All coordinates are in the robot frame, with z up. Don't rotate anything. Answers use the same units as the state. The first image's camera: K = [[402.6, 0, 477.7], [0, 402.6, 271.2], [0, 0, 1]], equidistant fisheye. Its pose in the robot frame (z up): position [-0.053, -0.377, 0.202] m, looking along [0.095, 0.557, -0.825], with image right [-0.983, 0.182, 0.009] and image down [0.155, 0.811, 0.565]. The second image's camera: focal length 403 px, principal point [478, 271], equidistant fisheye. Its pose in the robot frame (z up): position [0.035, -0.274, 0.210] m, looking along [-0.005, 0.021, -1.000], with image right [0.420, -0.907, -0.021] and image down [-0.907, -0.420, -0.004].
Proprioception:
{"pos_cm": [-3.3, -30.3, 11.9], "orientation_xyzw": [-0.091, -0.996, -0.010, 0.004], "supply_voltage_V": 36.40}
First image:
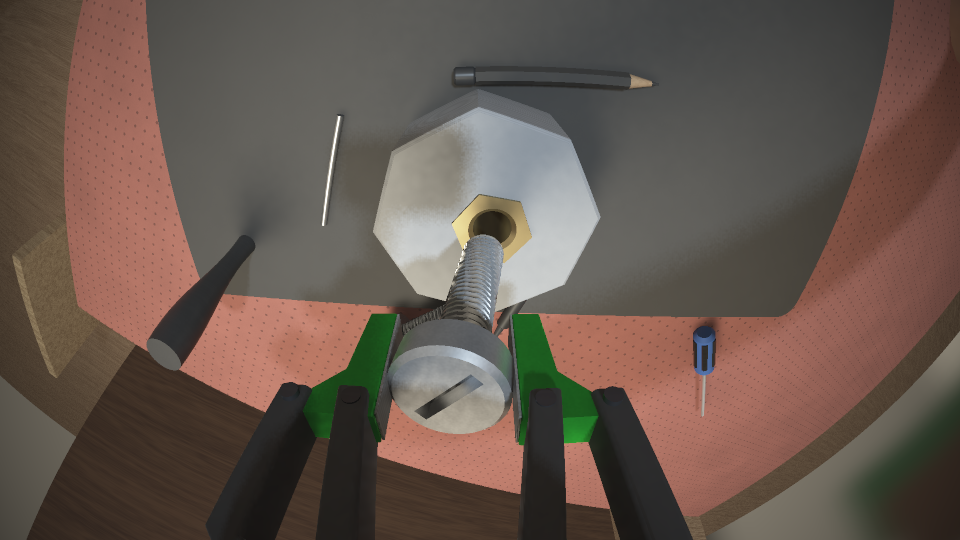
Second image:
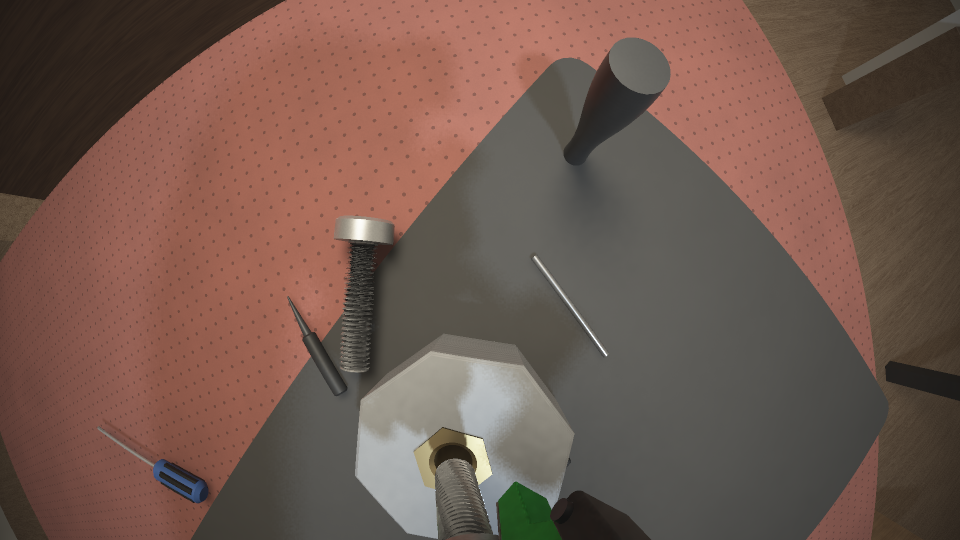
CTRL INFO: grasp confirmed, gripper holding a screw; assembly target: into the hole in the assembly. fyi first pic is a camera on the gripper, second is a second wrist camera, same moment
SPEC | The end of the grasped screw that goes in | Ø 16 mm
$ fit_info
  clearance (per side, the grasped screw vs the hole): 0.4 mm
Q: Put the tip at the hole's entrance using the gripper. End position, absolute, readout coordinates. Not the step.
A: [-3.7, -30.2, 10.2]

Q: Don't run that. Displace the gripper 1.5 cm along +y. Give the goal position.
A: [-3.3, -28.8, 11.9]

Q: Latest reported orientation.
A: [-0.091, -0.996, -0.010, 0.004]
